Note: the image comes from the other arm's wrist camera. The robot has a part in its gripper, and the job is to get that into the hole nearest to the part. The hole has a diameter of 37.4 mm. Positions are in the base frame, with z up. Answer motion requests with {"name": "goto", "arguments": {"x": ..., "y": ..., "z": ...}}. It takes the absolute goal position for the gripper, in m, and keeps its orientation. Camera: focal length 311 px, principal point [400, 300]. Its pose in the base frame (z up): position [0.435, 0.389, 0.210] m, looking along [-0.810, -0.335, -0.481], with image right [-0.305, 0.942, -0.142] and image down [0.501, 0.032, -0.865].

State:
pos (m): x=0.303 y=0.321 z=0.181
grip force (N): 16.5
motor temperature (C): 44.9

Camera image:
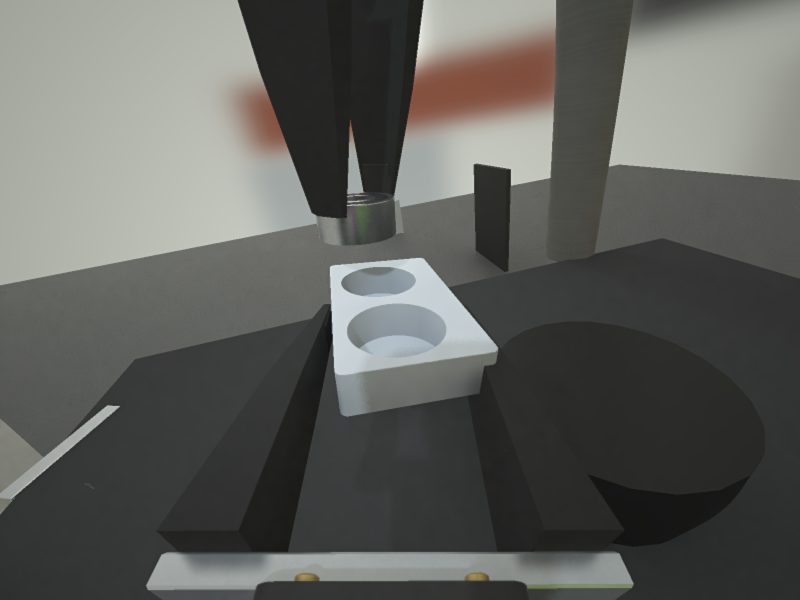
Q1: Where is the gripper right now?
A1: x=0.303 y=0.321 z=0.181
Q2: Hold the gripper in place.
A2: {"name": "goto", "arguments": {"x": 0.303, "y": 0.321, "z": 0.181}}
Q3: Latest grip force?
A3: 16.5 N
